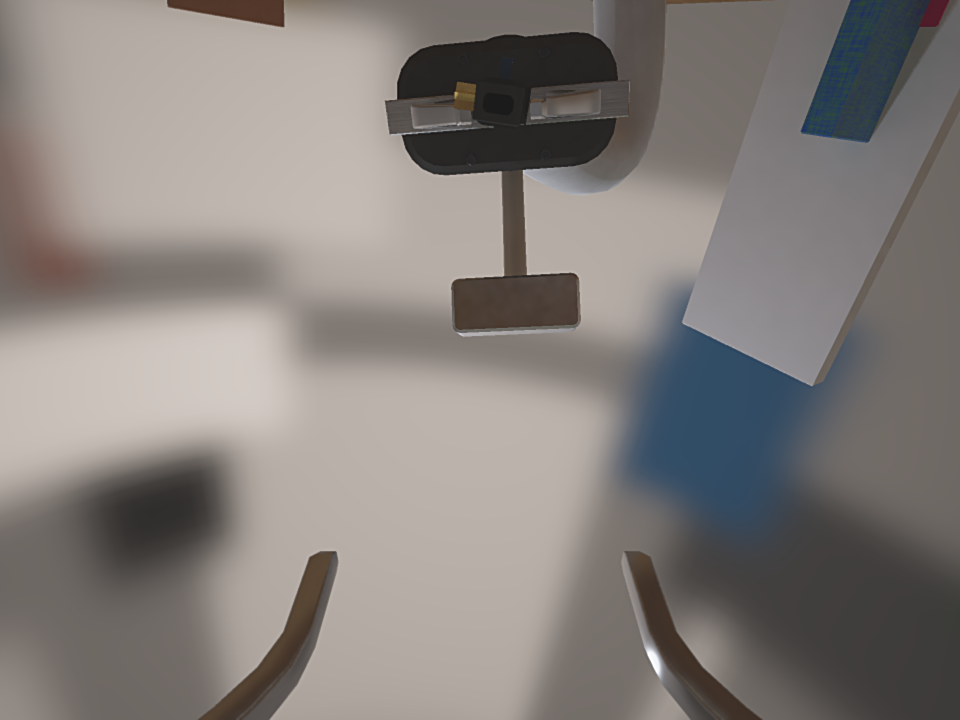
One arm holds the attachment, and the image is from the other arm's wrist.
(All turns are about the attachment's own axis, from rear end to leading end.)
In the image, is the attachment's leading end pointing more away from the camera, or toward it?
Toward
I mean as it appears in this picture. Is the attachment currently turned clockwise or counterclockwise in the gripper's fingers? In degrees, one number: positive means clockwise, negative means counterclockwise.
12
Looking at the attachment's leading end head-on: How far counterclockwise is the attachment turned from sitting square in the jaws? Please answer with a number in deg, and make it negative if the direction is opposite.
-12
